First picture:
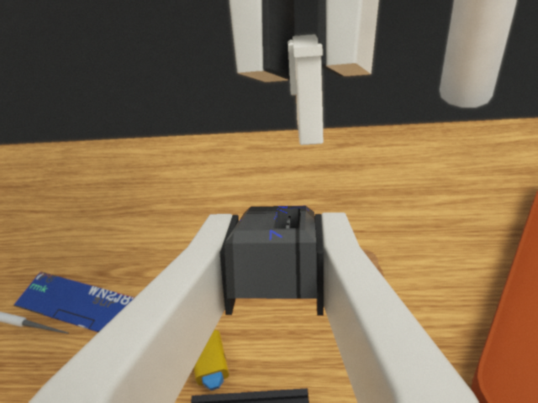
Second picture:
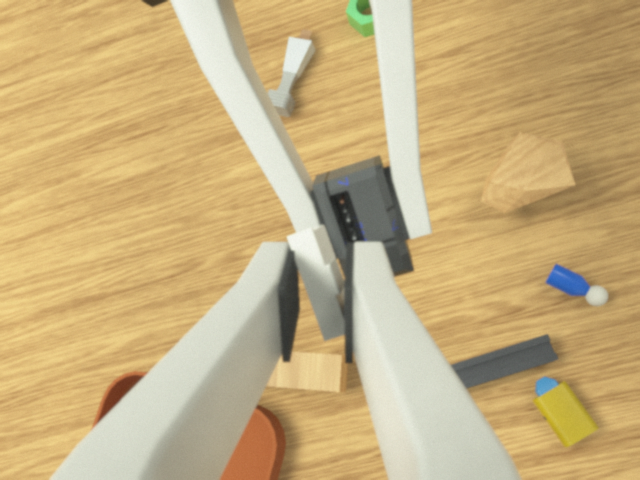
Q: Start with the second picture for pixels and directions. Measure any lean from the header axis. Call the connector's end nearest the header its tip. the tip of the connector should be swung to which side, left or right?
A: left

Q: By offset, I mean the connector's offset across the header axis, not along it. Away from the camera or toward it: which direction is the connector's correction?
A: Toward the camera.

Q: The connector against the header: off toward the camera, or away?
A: away

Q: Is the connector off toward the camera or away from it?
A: away

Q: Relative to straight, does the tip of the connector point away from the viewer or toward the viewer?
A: away

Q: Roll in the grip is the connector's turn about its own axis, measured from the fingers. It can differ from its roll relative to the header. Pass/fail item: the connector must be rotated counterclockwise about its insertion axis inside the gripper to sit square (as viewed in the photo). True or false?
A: False

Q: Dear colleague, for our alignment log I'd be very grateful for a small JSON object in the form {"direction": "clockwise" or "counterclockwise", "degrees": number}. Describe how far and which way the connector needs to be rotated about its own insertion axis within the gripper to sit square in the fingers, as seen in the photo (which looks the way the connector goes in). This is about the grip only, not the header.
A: {"direction": "clockwise", "degrees": 19}

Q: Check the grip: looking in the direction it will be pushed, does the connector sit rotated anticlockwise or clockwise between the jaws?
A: It sits rotated anticlockwise between the jaws.

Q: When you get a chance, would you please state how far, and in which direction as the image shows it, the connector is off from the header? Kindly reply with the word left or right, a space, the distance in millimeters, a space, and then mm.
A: left 4 mm

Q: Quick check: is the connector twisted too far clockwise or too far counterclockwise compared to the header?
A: counterclockwise

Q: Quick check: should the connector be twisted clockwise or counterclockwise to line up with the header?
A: clockwise
